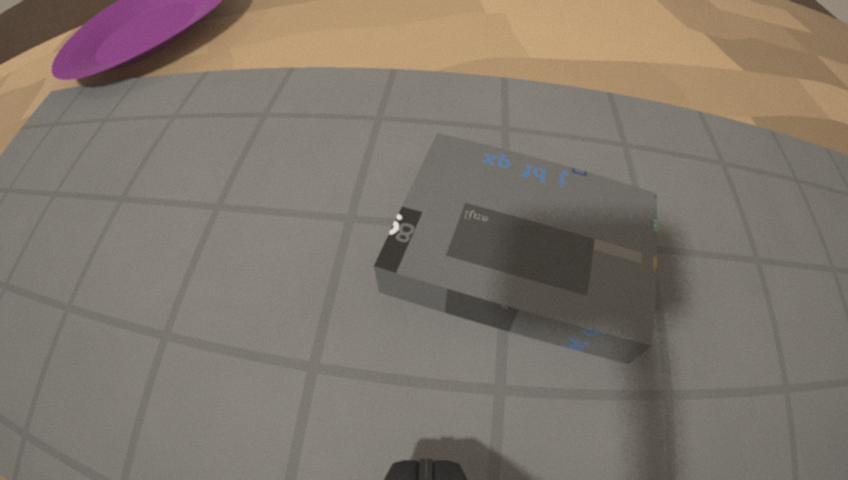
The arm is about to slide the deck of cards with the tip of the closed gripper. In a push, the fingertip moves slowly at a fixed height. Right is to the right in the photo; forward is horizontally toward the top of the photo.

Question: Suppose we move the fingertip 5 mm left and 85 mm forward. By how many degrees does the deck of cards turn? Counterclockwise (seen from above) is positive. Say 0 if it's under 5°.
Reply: -35

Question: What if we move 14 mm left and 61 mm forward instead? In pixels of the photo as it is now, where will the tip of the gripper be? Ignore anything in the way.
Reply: [379, 260]
